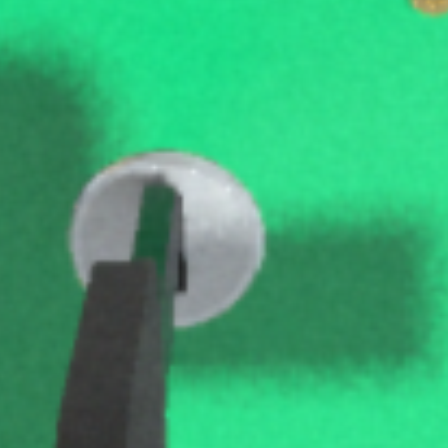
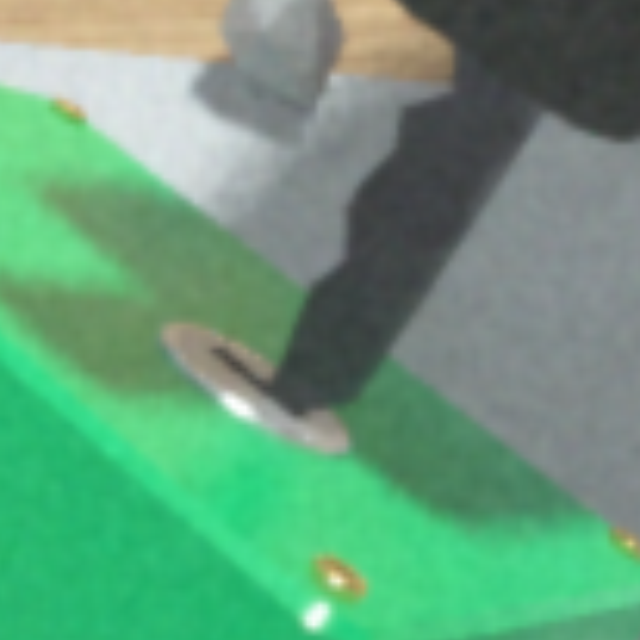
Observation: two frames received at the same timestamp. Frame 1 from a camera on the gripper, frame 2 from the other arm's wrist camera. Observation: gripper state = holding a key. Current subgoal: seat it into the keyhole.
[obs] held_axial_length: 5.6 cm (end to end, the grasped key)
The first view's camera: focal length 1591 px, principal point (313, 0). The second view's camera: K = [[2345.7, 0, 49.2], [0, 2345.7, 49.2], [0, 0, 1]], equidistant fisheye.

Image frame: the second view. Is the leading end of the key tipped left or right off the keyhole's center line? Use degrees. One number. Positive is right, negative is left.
0

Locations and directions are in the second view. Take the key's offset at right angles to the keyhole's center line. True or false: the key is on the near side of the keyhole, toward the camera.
True

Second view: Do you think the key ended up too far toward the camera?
Yes
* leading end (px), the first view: (164, 218)
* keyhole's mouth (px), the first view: (165, 244)
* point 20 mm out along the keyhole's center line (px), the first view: (149, 363)
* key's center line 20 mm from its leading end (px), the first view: (148, 333)
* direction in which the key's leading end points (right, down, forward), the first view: [-0.03, -0.30, 0.95]
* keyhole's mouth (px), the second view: (258, 384)
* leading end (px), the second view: (283, 401)
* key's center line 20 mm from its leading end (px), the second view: (425, 182)
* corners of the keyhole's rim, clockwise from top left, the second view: (203, 347), (224, 349), (314, 421), (294, 420)
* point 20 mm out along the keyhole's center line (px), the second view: (399, 165)
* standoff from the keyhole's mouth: 0 mm
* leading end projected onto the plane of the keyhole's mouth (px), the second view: (282, 403)
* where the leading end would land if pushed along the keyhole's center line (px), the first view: (165, 217)
